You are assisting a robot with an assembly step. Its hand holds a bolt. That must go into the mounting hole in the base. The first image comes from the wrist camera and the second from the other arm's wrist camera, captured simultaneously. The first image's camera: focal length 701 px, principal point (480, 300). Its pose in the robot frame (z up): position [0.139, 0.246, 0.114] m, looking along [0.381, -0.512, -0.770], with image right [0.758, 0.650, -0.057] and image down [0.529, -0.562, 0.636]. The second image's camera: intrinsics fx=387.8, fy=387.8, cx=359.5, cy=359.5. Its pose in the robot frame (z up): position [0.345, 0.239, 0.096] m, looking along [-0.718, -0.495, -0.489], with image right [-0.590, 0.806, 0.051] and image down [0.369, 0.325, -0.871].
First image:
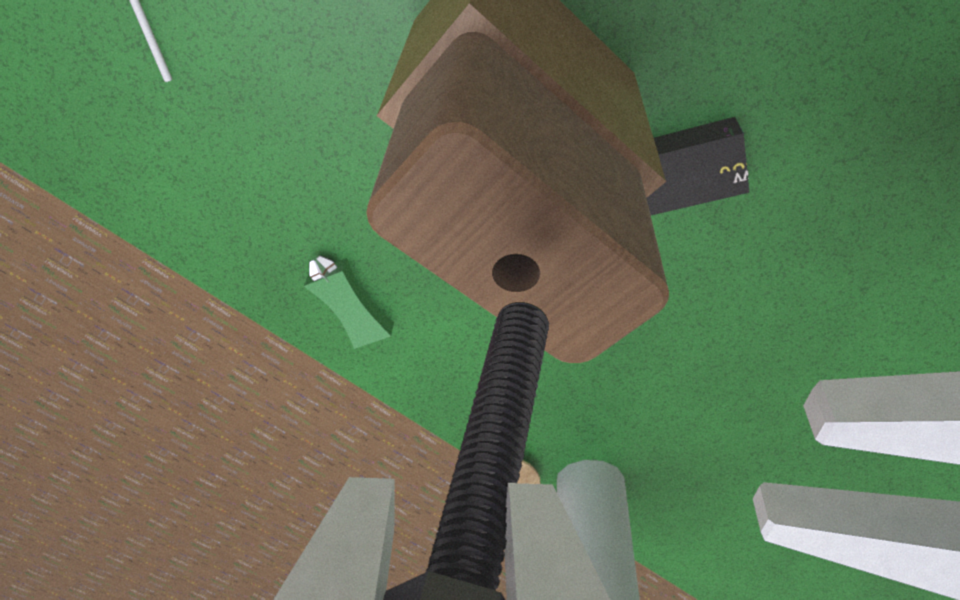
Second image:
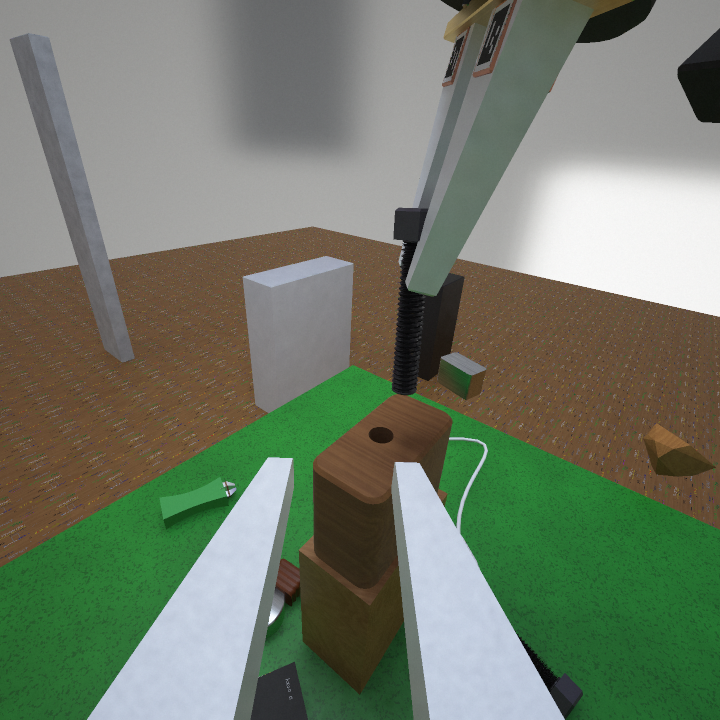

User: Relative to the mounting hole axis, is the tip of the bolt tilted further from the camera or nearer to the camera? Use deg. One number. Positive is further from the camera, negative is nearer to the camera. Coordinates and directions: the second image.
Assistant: -8
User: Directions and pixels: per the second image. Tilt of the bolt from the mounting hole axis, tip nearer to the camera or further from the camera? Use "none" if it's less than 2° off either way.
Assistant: Nearer
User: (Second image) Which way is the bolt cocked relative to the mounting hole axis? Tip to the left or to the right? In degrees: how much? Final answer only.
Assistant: Right, 2°
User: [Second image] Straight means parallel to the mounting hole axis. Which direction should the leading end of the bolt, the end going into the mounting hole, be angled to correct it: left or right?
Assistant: left
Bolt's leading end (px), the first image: (523, 320)
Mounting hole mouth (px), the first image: (516, 273)
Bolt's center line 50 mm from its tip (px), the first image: (477, 513)
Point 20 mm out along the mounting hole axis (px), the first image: (514, 324)
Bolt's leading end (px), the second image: (404, 390)
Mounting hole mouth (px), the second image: (381, 434)
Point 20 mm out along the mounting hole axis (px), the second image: (384, 402)
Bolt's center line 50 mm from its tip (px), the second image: (413, 282)
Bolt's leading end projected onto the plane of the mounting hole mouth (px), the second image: (398, 437)
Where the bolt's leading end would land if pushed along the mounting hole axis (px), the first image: (524, 247)
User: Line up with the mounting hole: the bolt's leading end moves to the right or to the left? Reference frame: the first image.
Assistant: Left
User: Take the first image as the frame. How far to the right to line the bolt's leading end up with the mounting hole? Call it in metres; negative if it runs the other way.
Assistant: -0.0019
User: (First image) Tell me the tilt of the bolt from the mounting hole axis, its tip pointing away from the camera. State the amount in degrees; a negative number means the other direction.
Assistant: 0
